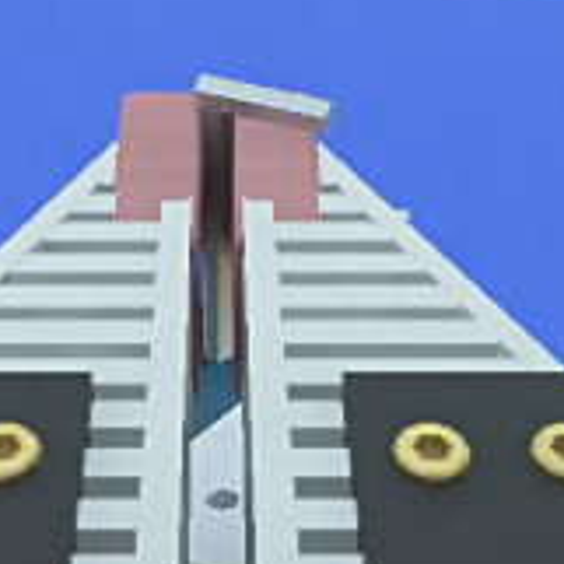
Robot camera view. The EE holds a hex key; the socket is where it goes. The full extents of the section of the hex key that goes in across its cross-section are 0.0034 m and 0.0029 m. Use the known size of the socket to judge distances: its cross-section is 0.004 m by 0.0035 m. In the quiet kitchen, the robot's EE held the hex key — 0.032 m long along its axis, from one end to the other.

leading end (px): (217,353)
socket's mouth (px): (222,498)
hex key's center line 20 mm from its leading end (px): (217,193)
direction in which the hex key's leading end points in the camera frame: [0.00, 0.83, 0.56]
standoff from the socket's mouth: 18.0 mm
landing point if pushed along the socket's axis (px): (220,498)
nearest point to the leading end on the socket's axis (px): (219,353)
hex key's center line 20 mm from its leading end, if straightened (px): (213,173)
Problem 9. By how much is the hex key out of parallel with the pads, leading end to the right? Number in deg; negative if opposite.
0
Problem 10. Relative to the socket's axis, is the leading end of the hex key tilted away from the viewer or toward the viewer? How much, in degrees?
12° away
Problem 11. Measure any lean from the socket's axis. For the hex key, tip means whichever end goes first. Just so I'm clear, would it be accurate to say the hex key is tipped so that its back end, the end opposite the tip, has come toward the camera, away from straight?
Yes
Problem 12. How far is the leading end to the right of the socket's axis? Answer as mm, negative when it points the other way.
-0.2
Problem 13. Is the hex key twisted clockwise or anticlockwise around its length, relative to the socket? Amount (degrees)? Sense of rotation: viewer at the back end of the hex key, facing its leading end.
Unclear from this view: somewhere between 4° clockwise and 41° anticlockwise. A closer look or another angle would help.
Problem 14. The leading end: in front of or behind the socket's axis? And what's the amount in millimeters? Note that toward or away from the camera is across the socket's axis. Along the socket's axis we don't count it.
0.0 mm
